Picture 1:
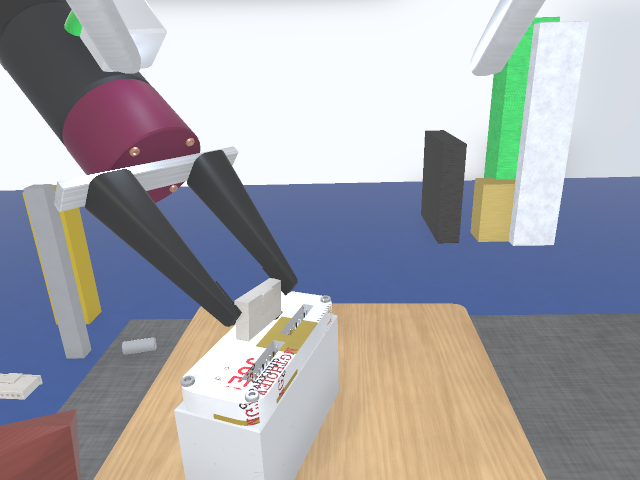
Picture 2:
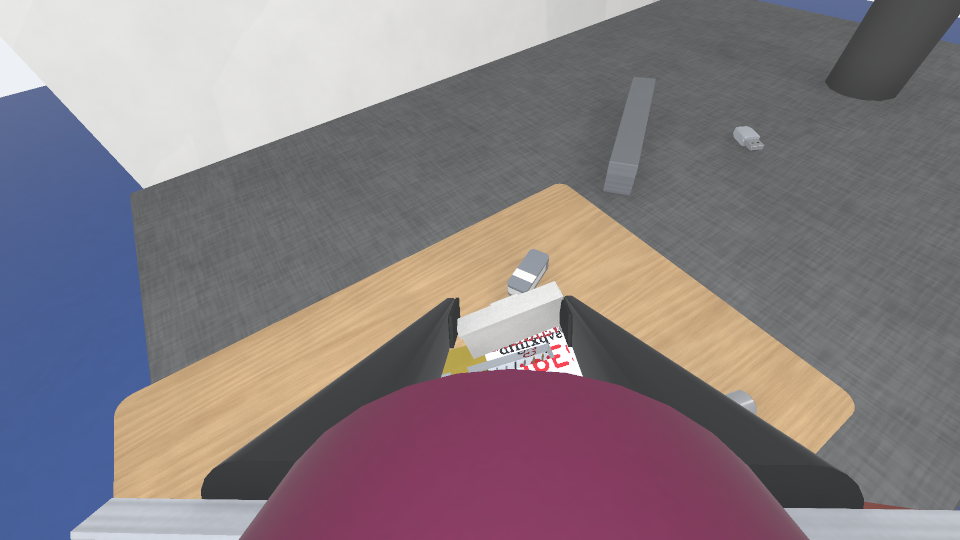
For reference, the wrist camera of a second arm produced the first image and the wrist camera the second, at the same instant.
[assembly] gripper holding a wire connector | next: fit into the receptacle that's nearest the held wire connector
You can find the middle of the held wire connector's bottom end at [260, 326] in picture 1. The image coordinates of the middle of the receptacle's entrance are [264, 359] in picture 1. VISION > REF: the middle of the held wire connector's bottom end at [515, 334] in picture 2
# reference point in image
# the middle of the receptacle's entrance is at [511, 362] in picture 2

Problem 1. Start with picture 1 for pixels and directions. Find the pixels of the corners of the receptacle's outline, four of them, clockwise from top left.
[273, 340], [285, 342], [253, 382], [241, 379]
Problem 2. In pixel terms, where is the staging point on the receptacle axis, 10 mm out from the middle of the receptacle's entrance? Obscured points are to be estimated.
[263, 343]
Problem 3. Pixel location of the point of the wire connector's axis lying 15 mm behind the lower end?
[259, 298]
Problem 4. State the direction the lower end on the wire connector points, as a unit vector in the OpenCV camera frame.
[-0.03, 0.98, 0.22]
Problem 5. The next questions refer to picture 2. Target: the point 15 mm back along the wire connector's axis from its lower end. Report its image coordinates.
[509, 314]
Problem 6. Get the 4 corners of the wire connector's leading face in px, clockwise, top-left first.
[469, 344], [556, 310], [563, 324], [474, 359]
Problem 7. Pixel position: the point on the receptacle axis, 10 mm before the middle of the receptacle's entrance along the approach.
[510, 351]
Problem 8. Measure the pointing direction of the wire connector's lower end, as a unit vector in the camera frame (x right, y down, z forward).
[0.20, 0.60, 0.77]
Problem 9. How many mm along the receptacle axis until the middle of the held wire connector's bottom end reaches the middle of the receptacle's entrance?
21.5 mm
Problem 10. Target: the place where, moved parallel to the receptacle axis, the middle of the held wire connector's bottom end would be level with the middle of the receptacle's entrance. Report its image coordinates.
[515, 359]
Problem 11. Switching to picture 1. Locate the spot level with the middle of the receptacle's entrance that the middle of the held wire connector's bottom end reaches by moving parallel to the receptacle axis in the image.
[263, 362]
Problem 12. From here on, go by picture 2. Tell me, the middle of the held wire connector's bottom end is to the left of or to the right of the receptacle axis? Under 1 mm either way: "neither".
Right
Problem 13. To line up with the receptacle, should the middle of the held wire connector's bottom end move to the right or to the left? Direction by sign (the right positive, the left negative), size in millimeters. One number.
-2.1
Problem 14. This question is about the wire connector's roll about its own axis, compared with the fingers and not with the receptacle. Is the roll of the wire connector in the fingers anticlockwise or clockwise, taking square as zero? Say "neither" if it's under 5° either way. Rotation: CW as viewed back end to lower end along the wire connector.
Anticlockwise
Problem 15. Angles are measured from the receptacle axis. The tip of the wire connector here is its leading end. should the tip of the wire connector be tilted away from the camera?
no
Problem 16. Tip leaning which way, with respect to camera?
Away from the camera.
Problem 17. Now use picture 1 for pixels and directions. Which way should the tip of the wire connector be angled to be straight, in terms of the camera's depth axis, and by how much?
Away from the camera, 7°
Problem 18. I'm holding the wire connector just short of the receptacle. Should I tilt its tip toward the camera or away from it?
Away from the camera.
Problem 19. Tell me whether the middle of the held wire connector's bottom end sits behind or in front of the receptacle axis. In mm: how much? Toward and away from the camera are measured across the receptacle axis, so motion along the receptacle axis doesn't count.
In front, 2.2 mm
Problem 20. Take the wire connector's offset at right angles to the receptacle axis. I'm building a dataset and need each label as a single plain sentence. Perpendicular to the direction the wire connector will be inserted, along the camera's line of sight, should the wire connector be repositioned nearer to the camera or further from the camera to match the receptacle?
It should be repositioned further from the camera.
